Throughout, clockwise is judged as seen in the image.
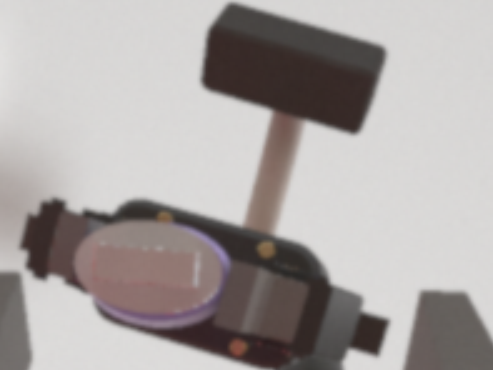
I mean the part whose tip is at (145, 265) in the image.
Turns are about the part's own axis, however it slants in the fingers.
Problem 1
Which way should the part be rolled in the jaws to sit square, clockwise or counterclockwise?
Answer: Clockwise

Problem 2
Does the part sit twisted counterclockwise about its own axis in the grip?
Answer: Yes
